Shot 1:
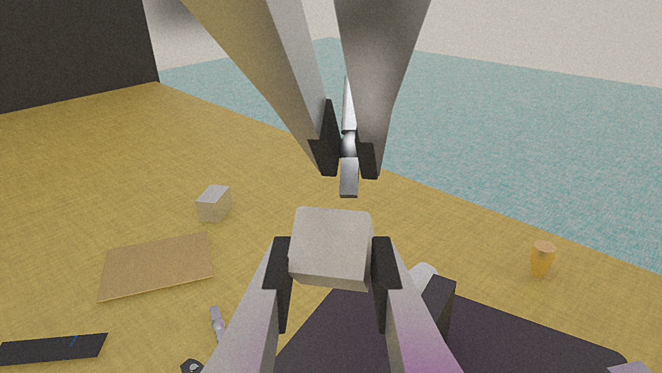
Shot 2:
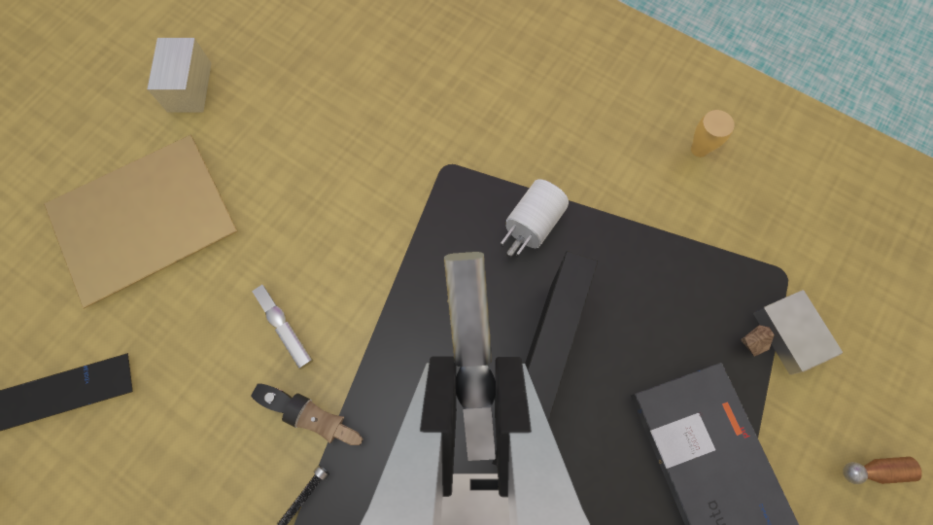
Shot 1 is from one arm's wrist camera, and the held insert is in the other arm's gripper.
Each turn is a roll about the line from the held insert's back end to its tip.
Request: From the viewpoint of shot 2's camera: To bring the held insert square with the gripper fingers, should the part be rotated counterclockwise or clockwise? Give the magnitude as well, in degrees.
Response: 0.0 degrees
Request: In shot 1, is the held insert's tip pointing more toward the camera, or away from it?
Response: toward
